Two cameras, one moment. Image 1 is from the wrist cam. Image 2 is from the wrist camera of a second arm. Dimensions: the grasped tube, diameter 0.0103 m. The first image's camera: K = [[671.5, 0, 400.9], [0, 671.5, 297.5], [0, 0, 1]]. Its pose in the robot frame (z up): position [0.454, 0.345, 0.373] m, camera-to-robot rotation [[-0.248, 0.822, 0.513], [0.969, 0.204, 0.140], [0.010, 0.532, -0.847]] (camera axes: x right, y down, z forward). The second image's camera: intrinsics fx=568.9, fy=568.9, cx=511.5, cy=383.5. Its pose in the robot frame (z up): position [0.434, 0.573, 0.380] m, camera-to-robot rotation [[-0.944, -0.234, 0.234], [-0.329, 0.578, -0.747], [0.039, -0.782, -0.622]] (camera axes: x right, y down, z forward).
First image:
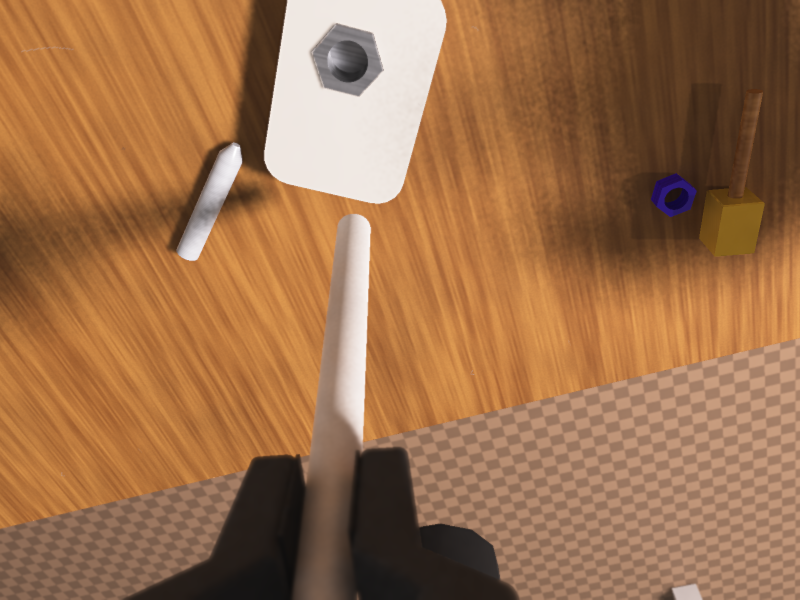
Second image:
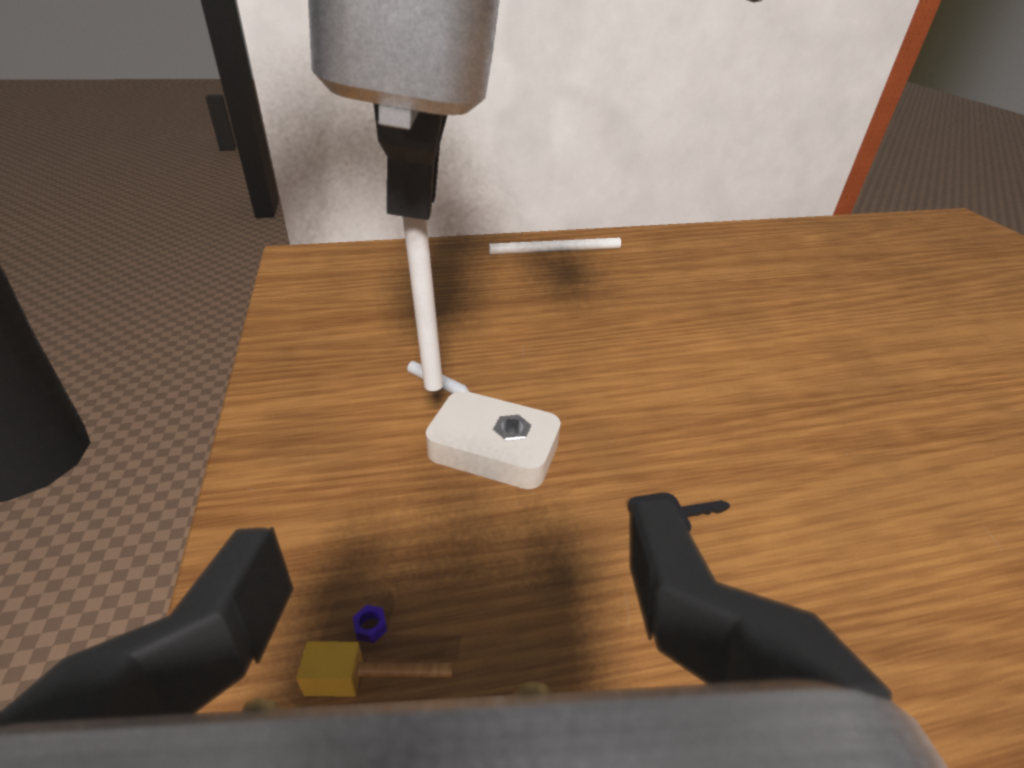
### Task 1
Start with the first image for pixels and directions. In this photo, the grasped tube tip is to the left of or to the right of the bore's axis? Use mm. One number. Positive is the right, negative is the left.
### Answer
9.9
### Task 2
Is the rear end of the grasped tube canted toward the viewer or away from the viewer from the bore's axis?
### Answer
Away
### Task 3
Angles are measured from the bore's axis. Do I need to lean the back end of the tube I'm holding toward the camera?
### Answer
Yes.
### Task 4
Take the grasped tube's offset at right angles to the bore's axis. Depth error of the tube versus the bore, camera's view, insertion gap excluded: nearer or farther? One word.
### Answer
farther
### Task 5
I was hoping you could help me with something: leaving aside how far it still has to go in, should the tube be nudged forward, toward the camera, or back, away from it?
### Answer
forward
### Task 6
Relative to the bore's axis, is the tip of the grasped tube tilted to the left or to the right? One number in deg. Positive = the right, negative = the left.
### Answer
-1.0
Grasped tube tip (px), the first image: (353, 228)
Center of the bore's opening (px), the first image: (347, 61)
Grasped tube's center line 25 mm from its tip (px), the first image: (350, 271)
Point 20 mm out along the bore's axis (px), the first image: (343, 78)
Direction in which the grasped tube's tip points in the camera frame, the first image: [-0.02, -0.57, 0.82]
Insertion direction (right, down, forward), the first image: [-0.01, -0.53, 0.85]
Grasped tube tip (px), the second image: (433, 385)
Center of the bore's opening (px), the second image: (512, 426)
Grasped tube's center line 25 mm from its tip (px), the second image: (429, 347)
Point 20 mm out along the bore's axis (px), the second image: (513, 399)
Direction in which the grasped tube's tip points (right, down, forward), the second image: [0.00, 0.78, 0.63]
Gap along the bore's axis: 26.8 mm
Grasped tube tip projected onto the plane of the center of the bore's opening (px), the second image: (435, 421)
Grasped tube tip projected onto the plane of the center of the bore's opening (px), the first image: (357, 194)
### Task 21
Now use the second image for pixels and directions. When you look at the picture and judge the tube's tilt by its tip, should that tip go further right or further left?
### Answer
The tip should go further left.
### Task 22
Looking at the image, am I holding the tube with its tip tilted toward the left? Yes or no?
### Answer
No
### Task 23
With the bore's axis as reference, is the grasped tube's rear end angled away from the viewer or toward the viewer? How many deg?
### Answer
0.3 deg toward
